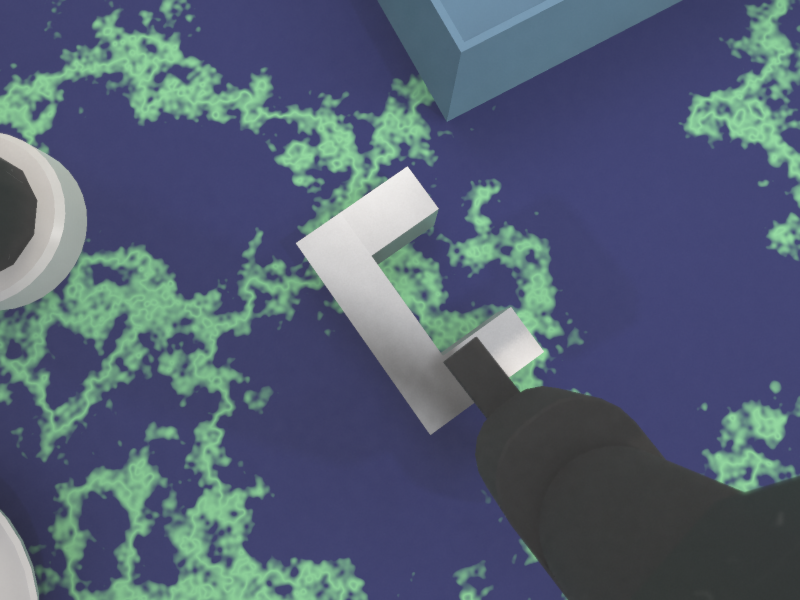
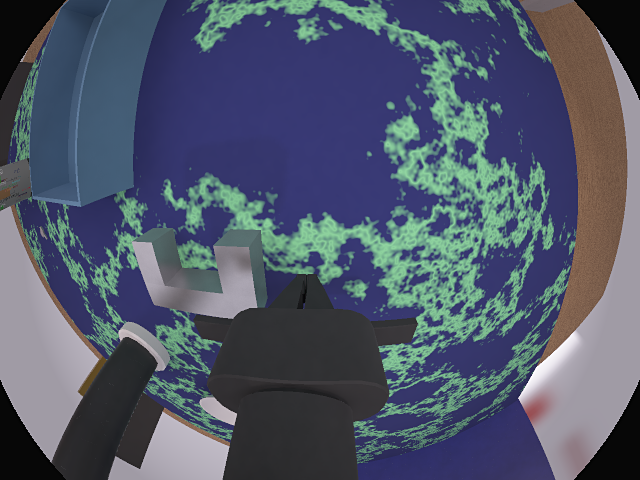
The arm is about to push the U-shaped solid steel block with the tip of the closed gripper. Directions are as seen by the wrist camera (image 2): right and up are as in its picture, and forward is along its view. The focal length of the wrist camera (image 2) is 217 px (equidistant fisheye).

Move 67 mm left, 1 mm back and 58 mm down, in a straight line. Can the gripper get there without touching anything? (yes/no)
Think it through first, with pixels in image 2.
Path of the gripper's tip: (307, 278) to (229, 342)
Height above the table: 13 mm to 37 mm
After 37 mm, a finger hits the U-shaped solid steel block at (257, 309).
Answer: no

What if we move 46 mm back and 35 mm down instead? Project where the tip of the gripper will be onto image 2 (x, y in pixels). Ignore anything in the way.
(303, 352)

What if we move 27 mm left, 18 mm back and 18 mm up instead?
(265, 256)

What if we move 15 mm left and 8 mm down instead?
(287, 288)

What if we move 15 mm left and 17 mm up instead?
(287, 255)

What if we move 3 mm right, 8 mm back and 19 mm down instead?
(310, 306)

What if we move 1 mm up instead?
(307, 277)

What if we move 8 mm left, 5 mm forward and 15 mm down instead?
(297, 295)
